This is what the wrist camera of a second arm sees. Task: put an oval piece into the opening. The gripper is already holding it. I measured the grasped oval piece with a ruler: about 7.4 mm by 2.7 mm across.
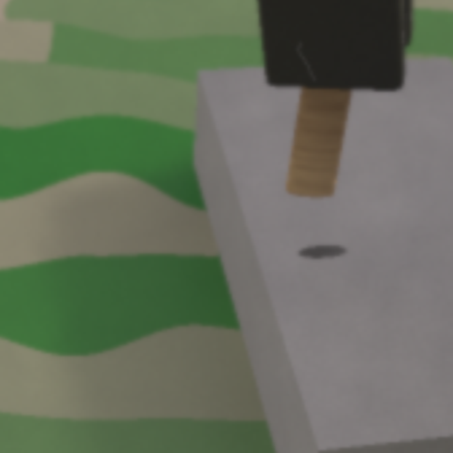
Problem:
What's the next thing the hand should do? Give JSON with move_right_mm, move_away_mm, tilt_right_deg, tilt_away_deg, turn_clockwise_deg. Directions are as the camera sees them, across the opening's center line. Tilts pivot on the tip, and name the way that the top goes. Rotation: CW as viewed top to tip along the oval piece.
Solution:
{"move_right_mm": 2.9, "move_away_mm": -0.2, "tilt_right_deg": -3, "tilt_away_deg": -5, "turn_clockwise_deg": -8}
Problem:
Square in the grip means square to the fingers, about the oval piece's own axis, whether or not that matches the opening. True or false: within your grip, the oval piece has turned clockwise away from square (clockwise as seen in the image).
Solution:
False
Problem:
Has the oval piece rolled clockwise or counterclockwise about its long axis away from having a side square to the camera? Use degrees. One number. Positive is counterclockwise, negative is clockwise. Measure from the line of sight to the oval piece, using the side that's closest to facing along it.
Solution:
11
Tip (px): [309, 193]
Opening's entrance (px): [322, 251]
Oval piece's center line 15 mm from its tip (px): [324, 104]
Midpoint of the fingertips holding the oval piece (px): [340, 54]
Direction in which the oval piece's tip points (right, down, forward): [-0.13, 0.85, 0.51]
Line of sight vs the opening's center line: 52°
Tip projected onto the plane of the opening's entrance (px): [303, 248]
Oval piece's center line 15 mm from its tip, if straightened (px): [318, 108]
